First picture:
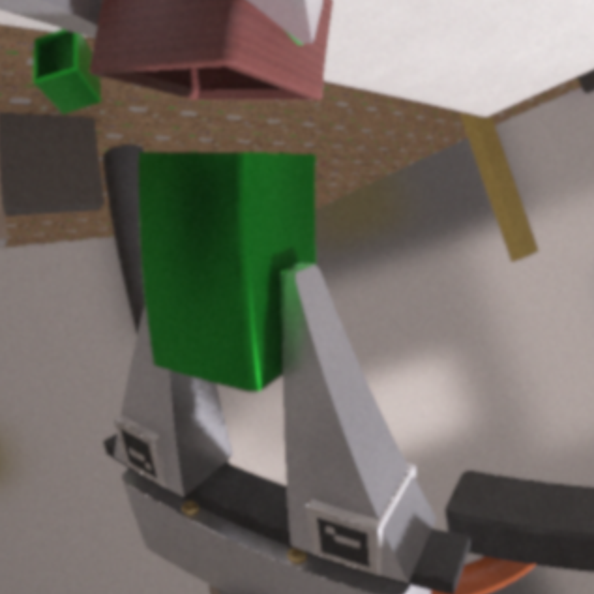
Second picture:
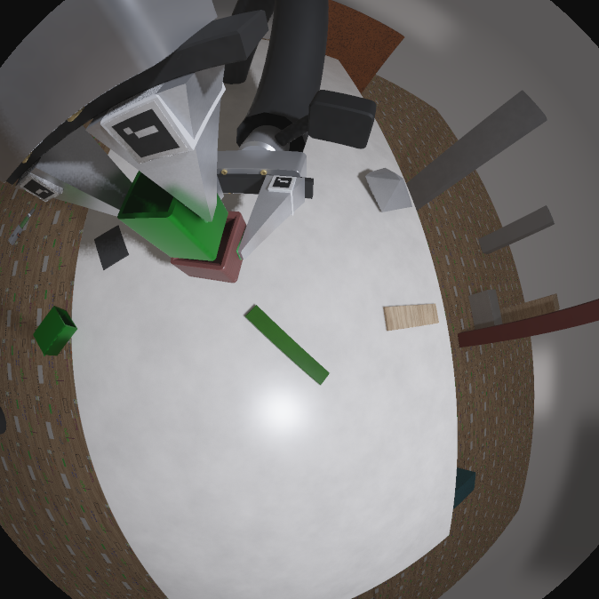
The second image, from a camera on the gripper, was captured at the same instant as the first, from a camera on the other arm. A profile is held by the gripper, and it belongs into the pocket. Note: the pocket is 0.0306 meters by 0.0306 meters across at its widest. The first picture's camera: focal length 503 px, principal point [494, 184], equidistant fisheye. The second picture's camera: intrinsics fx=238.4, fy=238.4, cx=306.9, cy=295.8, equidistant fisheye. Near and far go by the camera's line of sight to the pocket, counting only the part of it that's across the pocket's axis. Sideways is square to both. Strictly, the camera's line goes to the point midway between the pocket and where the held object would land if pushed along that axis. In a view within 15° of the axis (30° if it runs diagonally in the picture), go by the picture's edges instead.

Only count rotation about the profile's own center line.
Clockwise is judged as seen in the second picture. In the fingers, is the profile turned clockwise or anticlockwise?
clockwise
